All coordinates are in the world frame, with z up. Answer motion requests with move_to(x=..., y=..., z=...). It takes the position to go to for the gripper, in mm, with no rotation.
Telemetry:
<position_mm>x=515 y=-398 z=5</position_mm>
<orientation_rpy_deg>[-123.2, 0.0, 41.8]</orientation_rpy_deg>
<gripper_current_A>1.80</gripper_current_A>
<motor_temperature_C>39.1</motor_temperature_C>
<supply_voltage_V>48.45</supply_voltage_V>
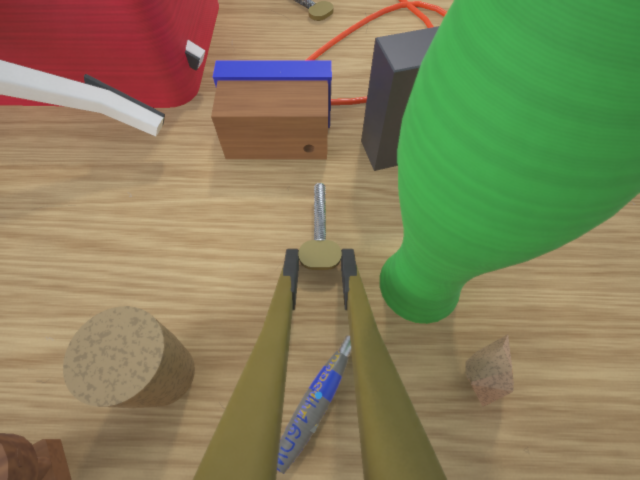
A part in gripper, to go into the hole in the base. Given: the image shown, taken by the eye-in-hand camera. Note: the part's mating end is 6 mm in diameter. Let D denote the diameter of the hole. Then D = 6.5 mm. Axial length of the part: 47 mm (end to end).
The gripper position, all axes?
x=515 y=-398 z=5
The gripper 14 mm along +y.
move_to(x=515, y=-384, z=5)
